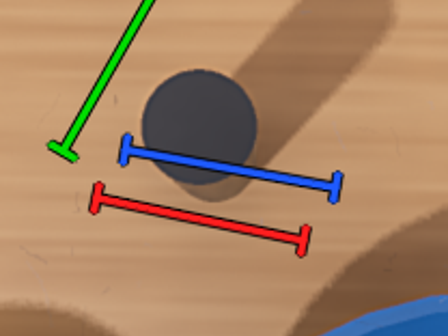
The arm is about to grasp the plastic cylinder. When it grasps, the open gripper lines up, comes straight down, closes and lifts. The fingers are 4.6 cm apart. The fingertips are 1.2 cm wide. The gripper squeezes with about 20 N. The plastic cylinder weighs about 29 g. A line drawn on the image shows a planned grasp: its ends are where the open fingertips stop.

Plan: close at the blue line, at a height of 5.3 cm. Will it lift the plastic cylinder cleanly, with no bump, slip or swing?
Yes
